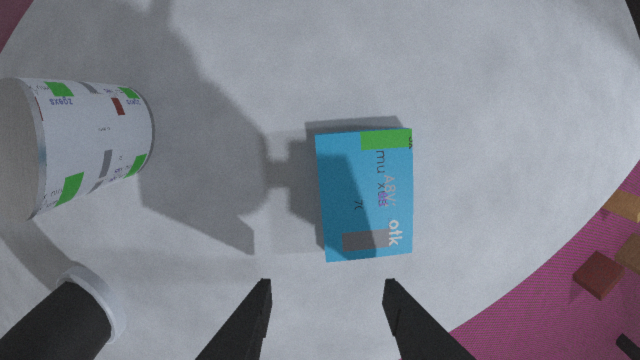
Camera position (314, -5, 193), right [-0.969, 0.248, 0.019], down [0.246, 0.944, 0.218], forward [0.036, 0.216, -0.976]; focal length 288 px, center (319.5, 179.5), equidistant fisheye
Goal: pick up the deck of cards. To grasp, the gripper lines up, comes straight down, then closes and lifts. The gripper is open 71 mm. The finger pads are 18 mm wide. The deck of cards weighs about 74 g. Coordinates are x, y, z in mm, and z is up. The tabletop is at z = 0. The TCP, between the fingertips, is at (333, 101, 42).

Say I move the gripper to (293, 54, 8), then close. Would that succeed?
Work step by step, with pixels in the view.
Open fingertips: (313, 193) and (415, 194)
Their height above the table: 8 mm
Way in: clear.
The fingers overlap it by 9 mm from their tips.
Width at the pads: 63 mm
Once gripped, the pads press on it about 5° from head-on.
Weight: about 74 g
Center of mass: (365, 195), 1 mm horizontally from the middle of where it's gripped
The pads can hold that.
Answer: Yes
